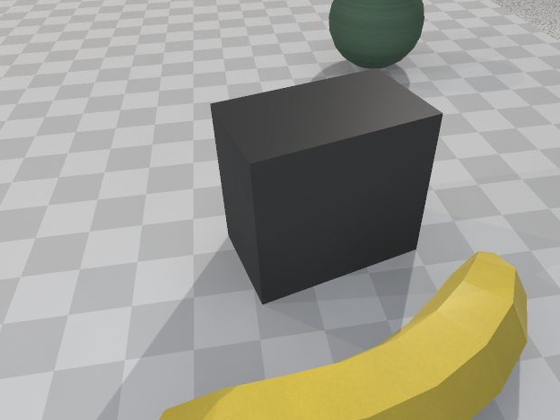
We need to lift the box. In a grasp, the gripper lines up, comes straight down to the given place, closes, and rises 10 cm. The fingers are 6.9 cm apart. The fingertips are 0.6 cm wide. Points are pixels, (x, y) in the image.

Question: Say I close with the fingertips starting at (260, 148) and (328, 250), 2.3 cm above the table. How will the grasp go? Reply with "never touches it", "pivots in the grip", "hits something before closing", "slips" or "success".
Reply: success
